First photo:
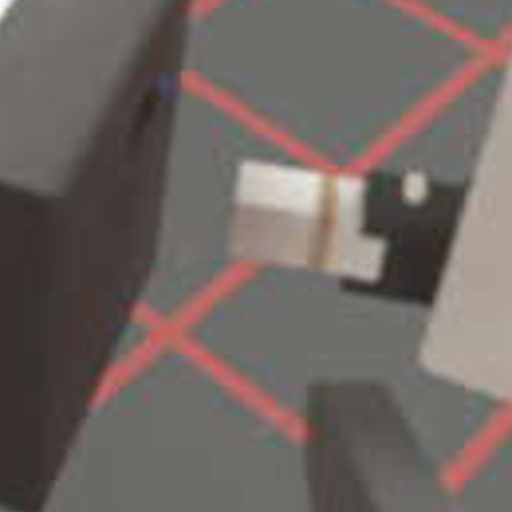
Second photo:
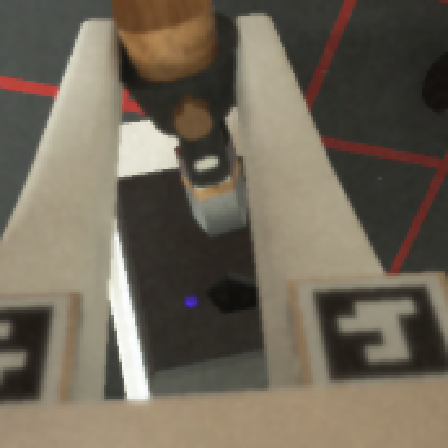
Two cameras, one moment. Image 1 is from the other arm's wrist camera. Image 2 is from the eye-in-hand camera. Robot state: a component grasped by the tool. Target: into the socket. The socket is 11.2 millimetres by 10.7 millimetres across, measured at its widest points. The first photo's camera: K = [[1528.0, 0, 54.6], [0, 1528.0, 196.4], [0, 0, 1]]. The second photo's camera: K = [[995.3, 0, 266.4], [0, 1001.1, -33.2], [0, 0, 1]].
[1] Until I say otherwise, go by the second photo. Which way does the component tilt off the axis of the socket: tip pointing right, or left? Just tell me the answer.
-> right
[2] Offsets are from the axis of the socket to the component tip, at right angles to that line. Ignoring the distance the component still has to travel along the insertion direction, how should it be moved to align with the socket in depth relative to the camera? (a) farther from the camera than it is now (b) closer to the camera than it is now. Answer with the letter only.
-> b
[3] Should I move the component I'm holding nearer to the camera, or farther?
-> I should move it nearer.
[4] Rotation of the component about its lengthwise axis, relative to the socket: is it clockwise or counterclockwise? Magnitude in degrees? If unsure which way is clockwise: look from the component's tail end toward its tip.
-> 4.0° clockwise
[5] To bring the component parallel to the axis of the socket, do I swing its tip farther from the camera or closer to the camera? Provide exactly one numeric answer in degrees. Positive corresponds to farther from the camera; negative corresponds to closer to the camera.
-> -1.5
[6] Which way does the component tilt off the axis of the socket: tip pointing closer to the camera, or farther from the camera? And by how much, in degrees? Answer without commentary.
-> 1.5° farther
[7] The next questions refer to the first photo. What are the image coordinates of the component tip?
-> (231,209)
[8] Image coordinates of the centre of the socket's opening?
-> (139,133)
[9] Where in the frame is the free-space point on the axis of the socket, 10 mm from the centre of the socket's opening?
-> (223,159)
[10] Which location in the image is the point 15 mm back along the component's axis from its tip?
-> (361,232)
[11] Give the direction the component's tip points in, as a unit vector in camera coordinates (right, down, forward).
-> [-0.98, -0.17, 0.09]
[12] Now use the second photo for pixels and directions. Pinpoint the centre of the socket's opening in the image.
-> (234,292)
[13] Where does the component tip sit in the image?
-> (223,217)
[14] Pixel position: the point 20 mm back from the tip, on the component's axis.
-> (199,133)
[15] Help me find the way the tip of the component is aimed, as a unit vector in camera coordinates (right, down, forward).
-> [0.20, 0.87, 0.45]
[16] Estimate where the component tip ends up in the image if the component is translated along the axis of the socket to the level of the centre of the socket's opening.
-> (226,266)
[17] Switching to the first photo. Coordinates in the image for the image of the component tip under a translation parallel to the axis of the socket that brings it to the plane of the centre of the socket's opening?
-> (133,179)
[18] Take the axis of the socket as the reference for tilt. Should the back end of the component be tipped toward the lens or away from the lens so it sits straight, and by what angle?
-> Toward the lens, 7.7°
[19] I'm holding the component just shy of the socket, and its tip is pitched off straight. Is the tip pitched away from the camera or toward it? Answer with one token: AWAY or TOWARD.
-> TOWARD
